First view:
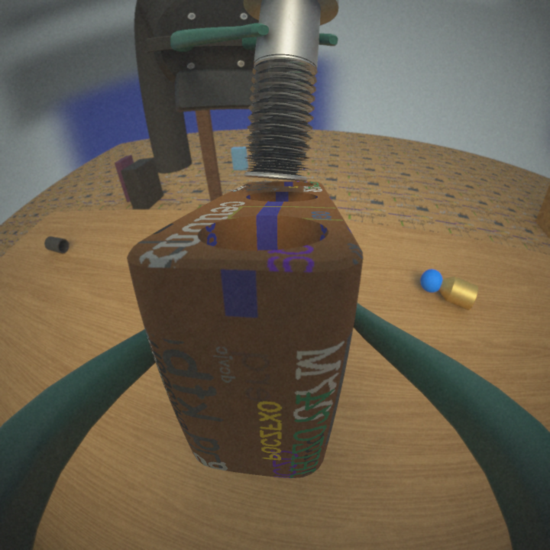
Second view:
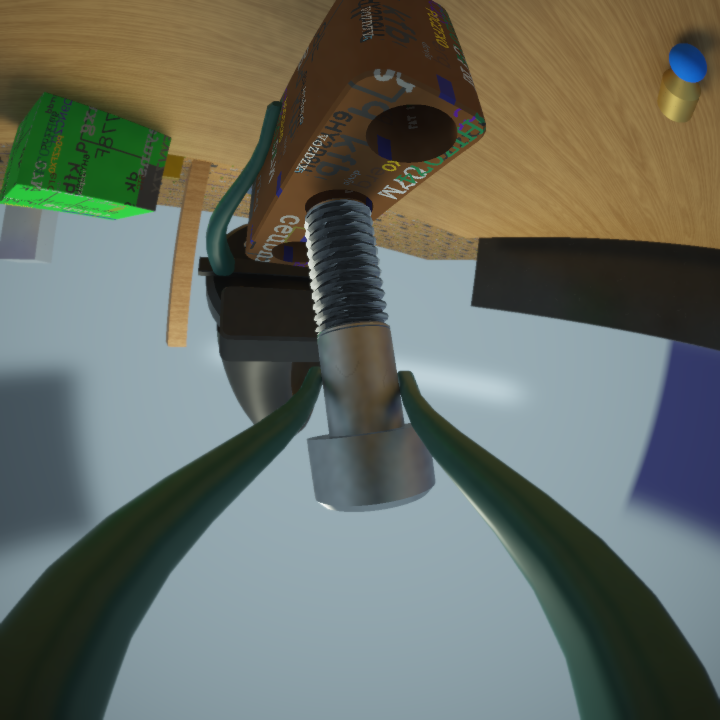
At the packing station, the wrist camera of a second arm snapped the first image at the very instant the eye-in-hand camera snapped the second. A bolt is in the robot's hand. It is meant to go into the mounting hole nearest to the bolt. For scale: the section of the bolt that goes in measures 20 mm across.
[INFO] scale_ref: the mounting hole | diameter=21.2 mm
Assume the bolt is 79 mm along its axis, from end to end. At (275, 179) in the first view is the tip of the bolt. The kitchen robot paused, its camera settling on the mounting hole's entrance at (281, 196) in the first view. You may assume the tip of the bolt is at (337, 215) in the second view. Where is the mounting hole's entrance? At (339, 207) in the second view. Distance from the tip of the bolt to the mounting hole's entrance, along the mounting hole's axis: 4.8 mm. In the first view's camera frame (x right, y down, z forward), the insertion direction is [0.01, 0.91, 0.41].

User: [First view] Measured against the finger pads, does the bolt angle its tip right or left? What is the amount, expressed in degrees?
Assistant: left, 10 degrees
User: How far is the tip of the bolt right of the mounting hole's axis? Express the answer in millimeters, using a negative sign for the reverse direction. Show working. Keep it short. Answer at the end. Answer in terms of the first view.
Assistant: Tip at (275, 179), mounting hole at (281, 196)
Gap along the axis ≈ 4.8 mm
Pushed straight in, it lands at (275, 194)
Its miss has a component of 6.1 px left
Scale that way ≈ 3.32 px/mm
Offset = 6.1 / 3.32 = 1.8 mm
Final answer: -1.8
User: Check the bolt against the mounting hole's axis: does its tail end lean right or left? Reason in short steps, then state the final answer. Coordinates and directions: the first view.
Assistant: Tip at (275, 179)
50 mm back along its center line: (288, 33)
If it were straight, that would be at (273, 27)
The difference has a component of 15.2 px right
At about 3.24 px/mm, that's 15.2 / 3.24 = 4.7 mm
Its tail end leans asin(4.7 / 50) = 5° that way, so its tip points left
Final answer: right
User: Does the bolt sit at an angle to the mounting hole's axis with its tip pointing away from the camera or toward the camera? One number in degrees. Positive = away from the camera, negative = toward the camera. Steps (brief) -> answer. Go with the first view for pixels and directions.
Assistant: If it were straight, the bolt would be seen about 85° from end-on
It's seen about 90° from end-on
Its tail end leans 90 - 85 = 5° away from the camera, so its tip points toward the camera
Final answer: -5
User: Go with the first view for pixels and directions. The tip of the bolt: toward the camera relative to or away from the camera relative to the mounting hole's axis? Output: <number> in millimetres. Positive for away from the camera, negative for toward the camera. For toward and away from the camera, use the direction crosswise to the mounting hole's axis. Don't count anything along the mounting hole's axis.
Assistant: 3.4
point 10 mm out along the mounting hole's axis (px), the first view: (281, 162)
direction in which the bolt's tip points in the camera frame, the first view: [-0.08, 0.94, 0.34]
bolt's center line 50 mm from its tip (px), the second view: (360, 385)
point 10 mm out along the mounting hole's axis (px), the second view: (339, 236)
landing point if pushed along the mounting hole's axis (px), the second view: (337, 201)
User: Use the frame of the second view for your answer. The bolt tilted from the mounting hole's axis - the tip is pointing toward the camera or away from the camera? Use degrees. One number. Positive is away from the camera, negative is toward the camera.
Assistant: 2
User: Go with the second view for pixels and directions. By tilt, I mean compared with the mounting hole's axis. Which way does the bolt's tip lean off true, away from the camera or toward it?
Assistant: Away
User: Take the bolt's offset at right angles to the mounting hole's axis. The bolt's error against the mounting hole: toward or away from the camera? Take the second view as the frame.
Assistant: Toward
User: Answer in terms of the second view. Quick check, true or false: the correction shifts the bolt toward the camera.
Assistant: False
